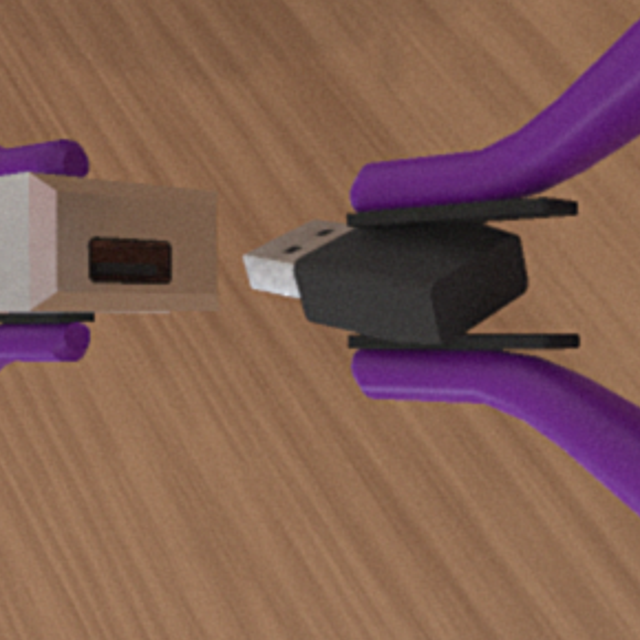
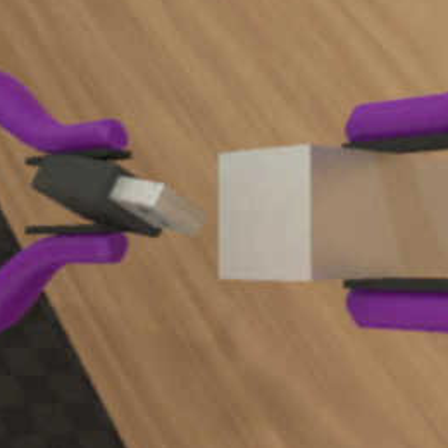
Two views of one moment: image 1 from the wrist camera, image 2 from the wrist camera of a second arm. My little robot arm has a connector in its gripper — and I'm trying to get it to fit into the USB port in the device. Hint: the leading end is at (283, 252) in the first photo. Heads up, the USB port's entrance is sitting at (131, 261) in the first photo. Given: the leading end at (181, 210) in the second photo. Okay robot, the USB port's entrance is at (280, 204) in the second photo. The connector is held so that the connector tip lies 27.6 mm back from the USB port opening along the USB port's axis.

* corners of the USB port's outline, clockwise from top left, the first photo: (90, 239), (169, 244), (169, 281), (91, 279)
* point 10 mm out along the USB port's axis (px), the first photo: (178, 258)
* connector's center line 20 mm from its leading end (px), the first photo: (395, 273)
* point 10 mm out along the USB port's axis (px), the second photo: (237, 206)
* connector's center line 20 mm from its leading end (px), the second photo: (109, 196)
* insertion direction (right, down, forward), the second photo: [0.79, -0.02, -0.61]
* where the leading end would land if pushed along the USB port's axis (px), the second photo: (290, 205)
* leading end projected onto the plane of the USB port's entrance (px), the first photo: (144, 261)
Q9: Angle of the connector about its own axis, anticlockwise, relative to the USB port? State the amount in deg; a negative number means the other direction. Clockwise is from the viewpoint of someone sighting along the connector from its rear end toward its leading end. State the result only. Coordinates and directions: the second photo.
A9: 25
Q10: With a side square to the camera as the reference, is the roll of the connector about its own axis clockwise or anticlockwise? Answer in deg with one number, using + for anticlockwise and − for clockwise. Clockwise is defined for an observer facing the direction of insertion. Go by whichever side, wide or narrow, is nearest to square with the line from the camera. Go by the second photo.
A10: 18
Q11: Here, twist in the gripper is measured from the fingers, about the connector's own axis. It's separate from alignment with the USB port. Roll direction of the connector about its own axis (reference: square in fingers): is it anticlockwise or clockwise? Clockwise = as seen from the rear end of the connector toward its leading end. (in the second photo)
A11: anticlockwise
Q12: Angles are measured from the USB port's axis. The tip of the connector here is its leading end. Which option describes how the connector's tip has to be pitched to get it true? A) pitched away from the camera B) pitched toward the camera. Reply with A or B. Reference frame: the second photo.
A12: B
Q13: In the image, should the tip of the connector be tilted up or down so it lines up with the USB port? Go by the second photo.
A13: up
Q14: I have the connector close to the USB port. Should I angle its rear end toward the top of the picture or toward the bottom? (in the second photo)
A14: Bottom
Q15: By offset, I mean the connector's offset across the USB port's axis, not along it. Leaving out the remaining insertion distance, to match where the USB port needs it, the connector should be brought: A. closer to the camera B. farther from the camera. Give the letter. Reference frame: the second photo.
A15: A
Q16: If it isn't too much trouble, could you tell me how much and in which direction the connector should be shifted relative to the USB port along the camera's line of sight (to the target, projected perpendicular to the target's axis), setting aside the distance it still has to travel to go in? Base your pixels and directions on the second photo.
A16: 2 mm toward the camera
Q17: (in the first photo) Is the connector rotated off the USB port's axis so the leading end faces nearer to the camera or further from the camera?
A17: further
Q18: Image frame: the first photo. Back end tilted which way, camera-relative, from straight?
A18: Toward the camera.
